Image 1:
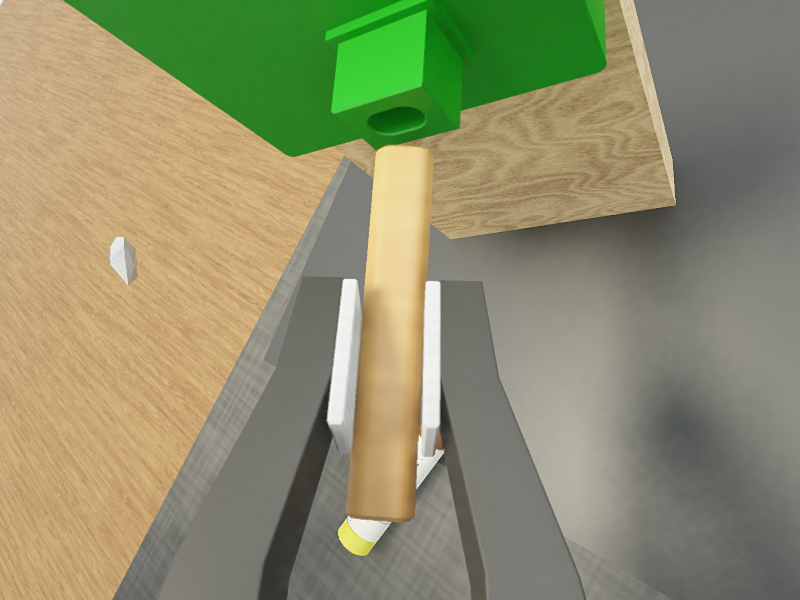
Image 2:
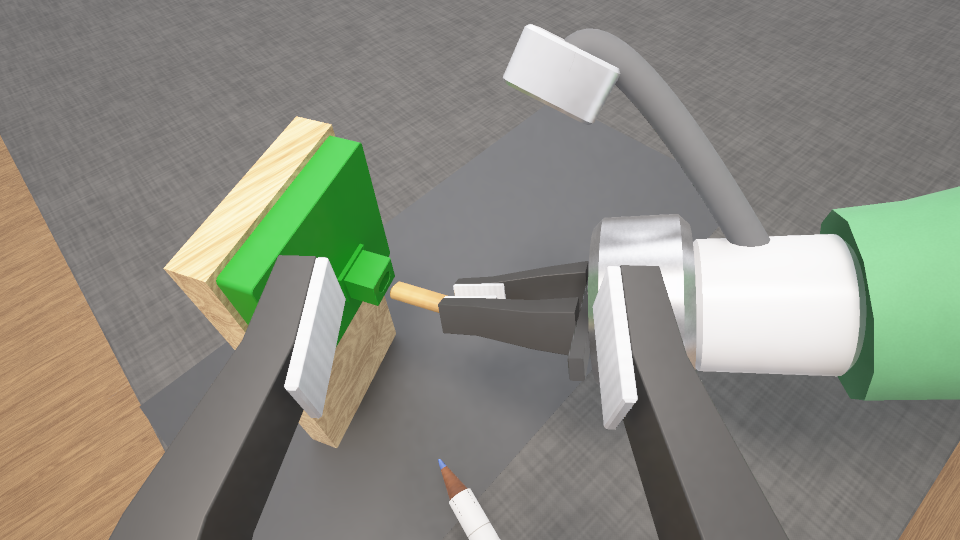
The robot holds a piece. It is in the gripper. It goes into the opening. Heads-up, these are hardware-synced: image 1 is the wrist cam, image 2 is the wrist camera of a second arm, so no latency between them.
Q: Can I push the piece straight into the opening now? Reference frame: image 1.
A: No. Twist the piece 30° anticlockwise, as seen from its back end. Move the piece 2 mm to the left and 4 mm nearer to the camera. Then guide it straight in.

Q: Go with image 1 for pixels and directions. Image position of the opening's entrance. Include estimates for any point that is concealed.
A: (396, 121)

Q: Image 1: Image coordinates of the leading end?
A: (404, 153)

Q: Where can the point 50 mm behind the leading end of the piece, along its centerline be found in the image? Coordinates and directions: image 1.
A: (388, 395)

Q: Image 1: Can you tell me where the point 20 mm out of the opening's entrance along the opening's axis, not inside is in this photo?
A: (389, 211)

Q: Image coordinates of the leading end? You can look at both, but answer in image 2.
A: (394, 289)

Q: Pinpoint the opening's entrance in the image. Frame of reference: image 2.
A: (384, 282)

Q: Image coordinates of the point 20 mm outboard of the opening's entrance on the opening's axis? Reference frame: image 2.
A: (419, 292)

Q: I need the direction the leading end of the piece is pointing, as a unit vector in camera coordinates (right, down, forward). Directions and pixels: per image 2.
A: [-0.94, -0.27, 0.22]

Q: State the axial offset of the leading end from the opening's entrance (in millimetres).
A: 5 mm

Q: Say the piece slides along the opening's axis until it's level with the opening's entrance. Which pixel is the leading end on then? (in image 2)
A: (386, 287)

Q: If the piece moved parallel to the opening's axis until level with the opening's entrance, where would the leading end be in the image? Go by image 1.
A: (406, 132)

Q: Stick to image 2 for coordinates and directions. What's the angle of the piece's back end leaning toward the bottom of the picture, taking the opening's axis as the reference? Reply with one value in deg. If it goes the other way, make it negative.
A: 0
